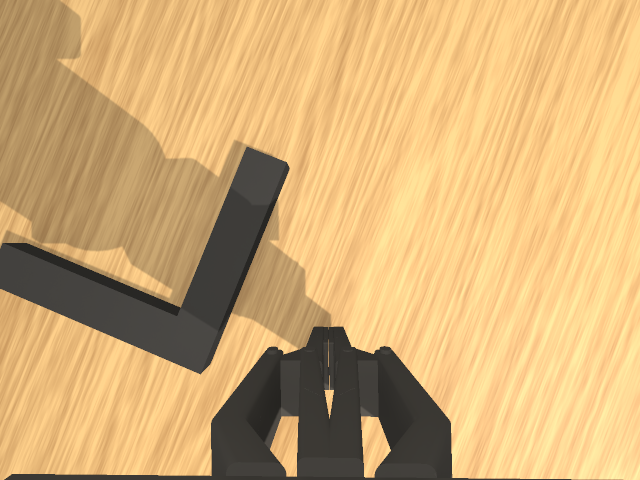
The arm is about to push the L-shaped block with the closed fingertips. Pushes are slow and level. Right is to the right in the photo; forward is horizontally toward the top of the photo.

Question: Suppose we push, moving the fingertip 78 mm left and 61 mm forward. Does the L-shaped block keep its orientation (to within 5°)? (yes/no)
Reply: no

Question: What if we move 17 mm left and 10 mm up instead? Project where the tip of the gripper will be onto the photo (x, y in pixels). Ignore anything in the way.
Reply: [295, 352]

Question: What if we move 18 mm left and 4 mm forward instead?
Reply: [295, 338]
